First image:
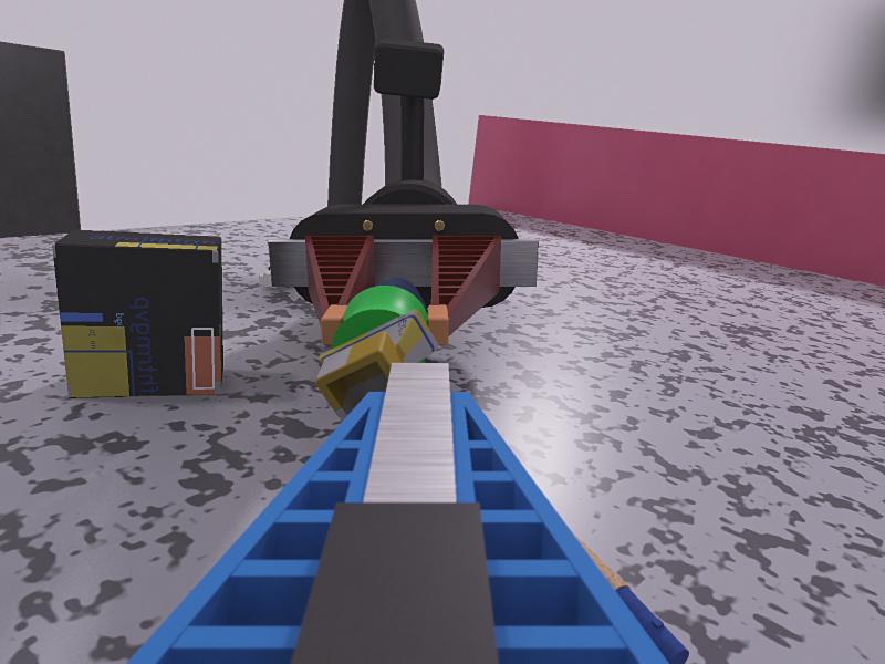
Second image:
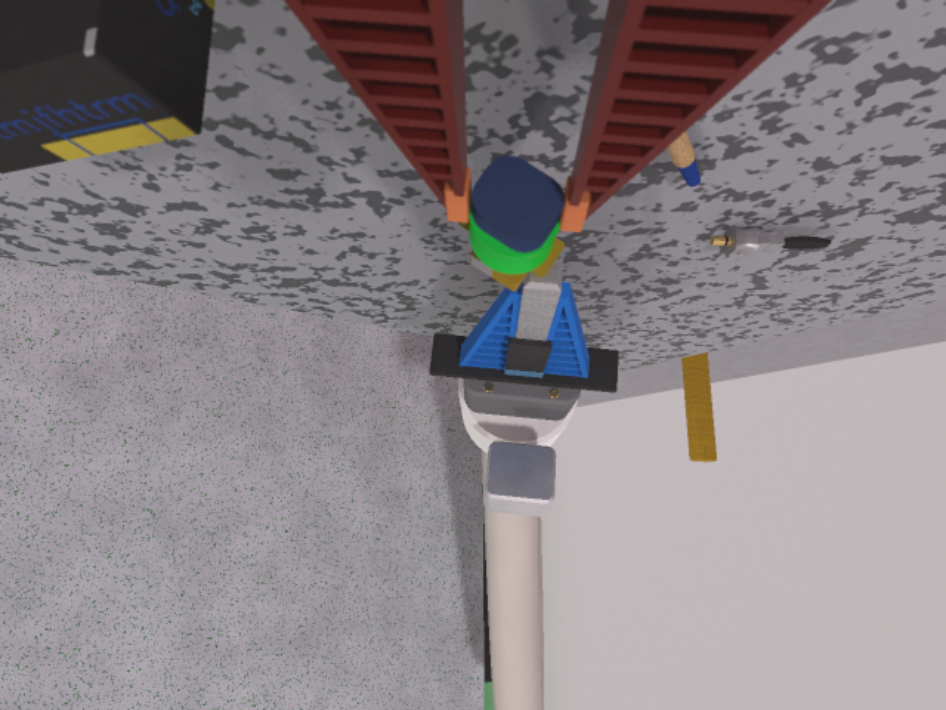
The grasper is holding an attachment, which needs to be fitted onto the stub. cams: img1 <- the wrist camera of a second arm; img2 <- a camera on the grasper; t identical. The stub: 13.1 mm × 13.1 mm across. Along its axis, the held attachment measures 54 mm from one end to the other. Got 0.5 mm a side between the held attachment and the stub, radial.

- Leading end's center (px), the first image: (366,395)
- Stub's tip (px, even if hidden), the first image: (420,386)
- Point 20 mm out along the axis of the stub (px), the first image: (422,358)
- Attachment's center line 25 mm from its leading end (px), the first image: (378,350)
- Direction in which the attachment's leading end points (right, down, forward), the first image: [-0.03, 0.42, -0.91]
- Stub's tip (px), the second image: (544,270)
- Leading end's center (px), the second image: (507,256)
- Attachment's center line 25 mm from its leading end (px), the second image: (511,232)
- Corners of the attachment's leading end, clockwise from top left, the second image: (499,220), (544,249), (514,292), (469,263)
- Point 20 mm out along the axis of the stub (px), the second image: (549,245)
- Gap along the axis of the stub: 1.8 mm
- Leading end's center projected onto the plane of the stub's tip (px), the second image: (506,258)
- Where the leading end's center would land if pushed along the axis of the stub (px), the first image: (365,398)

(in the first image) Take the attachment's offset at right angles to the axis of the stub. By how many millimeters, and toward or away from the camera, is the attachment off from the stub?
5.6 mm away from the camera.

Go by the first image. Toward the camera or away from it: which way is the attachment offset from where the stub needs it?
Away

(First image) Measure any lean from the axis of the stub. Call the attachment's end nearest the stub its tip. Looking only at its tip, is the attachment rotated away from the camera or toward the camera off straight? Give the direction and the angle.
Away from the camera, 7°

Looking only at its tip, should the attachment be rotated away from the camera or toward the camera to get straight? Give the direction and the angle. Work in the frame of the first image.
Toward the camera, 7°

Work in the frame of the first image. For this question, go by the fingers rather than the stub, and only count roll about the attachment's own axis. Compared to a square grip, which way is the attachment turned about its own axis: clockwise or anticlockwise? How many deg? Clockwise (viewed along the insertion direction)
28° clockwise

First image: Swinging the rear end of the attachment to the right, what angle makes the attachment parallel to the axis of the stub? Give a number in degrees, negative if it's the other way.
-1

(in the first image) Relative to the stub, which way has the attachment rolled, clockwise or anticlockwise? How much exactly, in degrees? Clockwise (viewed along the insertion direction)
28° clockwise

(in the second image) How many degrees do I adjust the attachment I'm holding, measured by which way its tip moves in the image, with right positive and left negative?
2°

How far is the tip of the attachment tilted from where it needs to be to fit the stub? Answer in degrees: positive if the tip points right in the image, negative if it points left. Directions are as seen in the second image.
-2°

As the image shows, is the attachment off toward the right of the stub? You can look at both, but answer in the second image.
No
